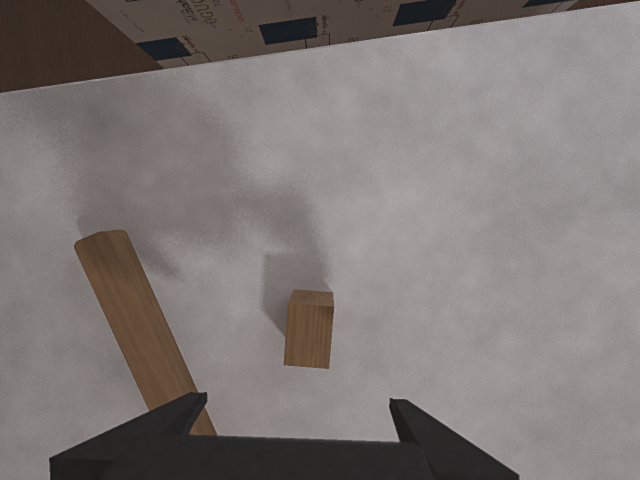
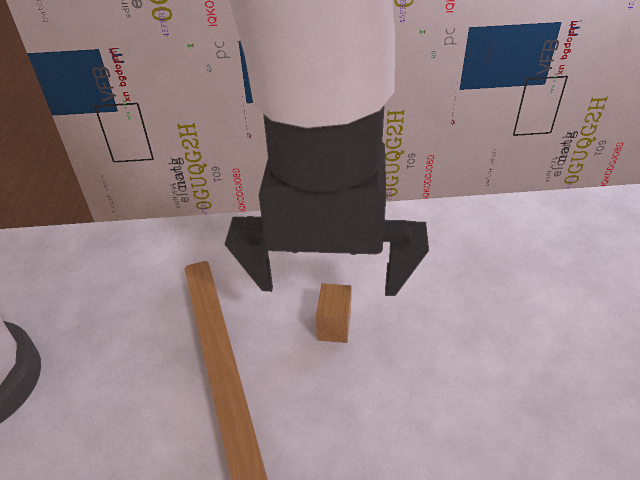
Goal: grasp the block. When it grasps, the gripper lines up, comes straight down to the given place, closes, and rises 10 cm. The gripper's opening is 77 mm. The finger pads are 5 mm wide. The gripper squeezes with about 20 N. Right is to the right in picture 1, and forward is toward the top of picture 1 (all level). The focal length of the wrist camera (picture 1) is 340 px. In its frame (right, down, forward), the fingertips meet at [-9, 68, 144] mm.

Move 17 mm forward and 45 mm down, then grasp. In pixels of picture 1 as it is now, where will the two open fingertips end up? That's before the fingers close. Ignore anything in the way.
[235, 323] and [374, 327]

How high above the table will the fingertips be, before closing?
12 mm

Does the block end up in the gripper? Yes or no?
Yes

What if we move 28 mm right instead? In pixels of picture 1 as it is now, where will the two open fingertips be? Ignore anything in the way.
[273, 397] and [456, 403]

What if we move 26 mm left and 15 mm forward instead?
[144, 362] and [326, 368]

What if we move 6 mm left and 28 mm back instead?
[195, 459] and [373, 465]

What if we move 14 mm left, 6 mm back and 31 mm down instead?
[202, 374] and [351, 379]

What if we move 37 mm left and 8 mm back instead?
[122, 414] and [301, 420]

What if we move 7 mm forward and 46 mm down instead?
[235, 339] and [374, 343]

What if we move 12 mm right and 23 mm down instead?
[248, 371] and [406, 376]

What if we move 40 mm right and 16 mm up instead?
[297, 421] and [503, 428]
